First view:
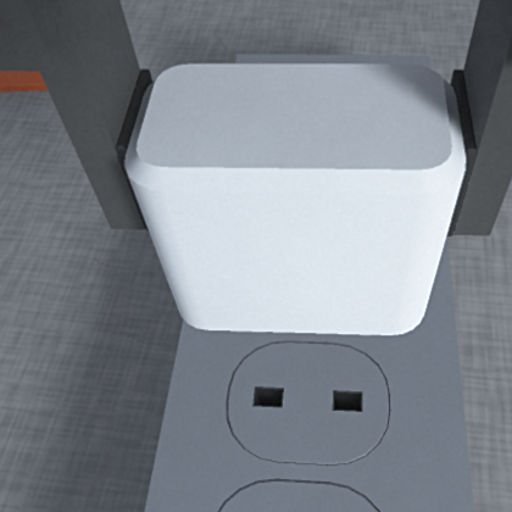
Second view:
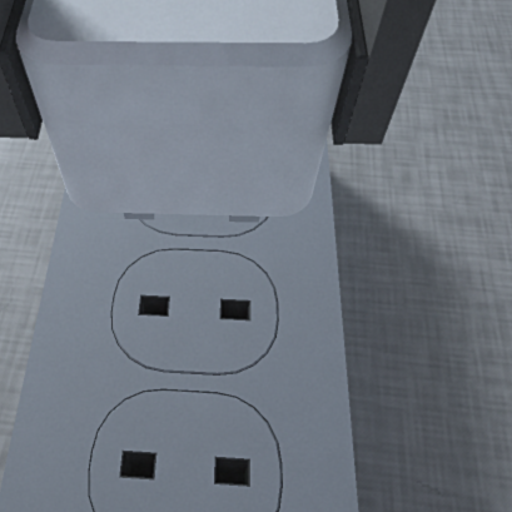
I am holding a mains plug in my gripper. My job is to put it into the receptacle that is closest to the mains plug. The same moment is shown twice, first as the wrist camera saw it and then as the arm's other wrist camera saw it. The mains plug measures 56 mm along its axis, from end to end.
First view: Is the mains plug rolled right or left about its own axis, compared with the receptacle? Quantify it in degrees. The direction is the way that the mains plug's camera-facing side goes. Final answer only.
Right, 1°
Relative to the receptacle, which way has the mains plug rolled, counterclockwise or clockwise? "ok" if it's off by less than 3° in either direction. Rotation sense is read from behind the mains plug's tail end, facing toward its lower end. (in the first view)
ok
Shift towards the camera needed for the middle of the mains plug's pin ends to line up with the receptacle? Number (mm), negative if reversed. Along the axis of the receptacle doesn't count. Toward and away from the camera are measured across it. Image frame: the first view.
-2.3
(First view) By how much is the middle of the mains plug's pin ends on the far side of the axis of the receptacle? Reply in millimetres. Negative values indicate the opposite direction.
-2.3
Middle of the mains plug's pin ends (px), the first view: (303, 326)
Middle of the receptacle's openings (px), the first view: (307, 398)
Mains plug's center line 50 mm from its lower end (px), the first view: (296, 148)
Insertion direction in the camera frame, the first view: [0.04, 0.56, 0.83]
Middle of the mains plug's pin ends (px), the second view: (191, 214)
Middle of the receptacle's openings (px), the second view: (194, 307)
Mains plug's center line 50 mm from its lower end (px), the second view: (184, 26)
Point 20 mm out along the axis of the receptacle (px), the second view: (193, 273)
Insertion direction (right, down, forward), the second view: [0.04, 0.56, 0.83]
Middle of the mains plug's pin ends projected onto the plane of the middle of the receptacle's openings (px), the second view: (195, 299)
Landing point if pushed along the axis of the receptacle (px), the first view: (307, 406)
